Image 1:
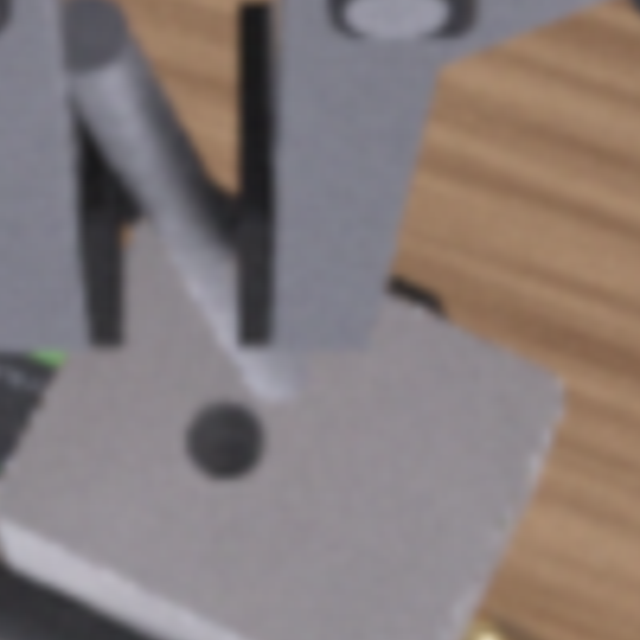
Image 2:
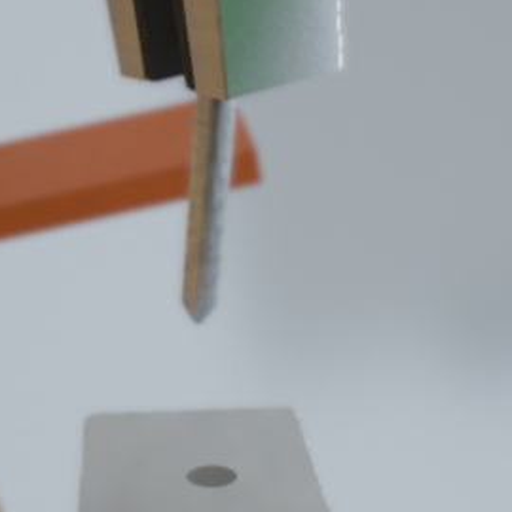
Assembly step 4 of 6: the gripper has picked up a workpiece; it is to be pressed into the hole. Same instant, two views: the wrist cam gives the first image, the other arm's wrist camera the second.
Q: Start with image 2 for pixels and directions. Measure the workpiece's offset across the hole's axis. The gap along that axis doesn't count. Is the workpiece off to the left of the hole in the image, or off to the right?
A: It's off to the left.
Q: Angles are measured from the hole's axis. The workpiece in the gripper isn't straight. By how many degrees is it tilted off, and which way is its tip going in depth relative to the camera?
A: 8°, tip away from the camera
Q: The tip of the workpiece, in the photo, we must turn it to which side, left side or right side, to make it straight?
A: right
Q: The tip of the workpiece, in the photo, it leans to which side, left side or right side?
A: left
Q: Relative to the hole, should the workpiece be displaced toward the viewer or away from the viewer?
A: Toward the viewer
